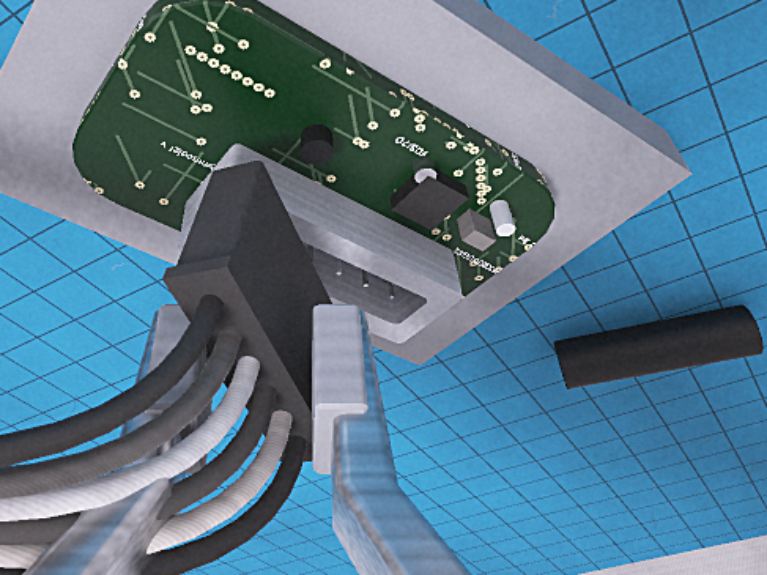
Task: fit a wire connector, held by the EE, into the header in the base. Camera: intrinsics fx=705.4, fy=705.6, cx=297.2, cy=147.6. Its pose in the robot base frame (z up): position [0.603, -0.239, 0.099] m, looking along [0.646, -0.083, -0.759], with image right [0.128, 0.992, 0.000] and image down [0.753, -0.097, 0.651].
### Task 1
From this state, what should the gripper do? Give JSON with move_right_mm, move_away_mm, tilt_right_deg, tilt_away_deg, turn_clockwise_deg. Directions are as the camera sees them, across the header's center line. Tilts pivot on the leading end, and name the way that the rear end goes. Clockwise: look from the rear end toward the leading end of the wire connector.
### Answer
{"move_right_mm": 6.9, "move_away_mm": 8.0, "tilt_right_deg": 8, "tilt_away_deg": 5, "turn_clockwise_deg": -34}
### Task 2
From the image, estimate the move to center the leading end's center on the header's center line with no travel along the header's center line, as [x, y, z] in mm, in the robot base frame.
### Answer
[8.7, 6.0, 0.0]
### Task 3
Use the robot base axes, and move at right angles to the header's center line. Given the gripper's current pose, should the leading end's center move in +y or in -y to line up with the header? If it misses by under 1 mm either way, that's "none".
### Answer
+y
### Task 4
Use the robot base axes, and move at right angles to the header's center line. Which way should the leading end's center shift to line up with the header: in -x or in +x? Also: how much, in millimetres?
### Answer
8.7 mm +x
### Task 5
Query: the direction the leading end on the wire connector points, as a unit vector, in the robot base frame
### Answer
[0.10, 0.12, -0.99]
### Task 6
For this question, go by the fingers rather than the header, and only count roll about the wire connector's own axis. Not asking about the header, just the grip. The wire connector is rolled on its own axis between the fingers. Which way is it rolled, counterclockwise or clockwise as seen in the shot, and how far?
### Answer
Counterclockwise, 21.1°
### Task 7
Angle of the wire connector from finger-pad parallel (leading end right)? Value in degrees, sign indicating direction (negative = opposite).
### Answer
+7.8
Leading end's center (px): x=283, y=257
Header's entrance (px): x=325, y=273
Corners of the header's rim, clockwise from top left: x=240, y=213, x=430, y=300, x=397, y=325, x=211, y=245
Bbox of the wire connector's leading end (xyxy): [210, 158, 347, 338]
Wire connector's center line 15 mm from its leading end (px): x=268, y=329
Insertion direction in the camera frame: [0.00, -0.65, 0.76]
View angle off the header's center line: 50.8°
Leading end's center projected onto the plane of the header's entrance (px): x=284, y=243
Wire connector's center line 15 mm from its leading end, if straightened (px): x=282, y=336
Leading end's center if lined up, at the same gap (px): x=325, y=287
